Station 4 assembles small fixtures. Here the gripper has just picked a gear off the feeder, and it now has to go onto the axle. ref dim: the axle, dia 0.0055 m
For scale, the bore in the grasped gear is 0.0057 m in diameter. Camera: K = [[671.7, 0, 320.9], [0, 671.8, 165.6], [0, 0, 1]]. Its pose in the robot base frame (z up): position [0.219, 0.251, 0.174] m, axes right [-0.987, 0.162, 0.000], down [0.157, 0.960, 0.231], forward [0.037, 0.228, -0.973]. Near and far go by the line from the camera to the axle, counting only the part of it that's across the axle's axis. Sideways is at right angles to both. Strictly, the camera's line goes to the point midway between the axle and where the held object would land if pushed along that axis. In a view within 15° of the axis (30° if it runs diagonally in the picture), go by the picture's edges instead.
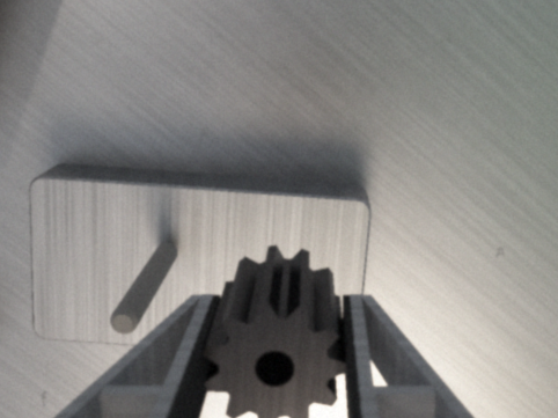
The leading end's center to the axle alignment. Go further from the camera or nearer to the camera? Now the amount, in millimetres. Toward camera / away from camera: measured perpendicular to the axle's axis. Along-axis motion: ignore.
Further, 21.4 mm
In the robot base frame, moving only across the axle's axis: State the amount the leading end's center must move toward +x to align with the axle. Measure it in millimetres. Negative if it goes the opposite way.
32.9
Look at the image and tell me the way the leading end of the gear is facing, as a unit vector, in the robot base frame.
[0.01, -0.01, -1.00]
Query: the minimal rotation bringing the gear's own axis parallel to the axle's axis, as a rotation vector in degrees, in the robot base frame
[0, 1, 0]
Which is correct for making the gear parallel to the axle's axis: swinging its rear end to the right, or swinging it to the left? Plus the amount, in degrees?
Left, 1°
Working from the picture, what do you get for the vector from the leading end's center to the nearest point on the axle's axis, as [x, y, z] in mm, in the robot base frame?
[32.9, 4.7, 0.0]
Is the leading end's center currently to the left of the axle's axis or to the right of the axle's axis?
Right
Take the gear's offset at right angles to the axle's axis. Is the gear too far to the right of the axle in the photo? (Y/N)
Y
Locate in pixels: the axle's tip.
[122, 323]
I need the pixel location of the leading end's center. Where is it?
[281, 300]
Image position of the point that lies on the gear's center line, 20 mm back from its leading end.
[275, 359]
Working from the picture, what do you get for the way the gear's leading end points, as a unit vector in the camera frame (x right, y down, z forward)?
[-0.01, -0.23, 0.97]
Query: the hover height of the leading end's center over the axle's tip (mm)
11.2 mm
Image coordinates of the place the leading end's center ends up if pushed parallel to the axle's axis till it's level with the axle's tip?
[284, 275]
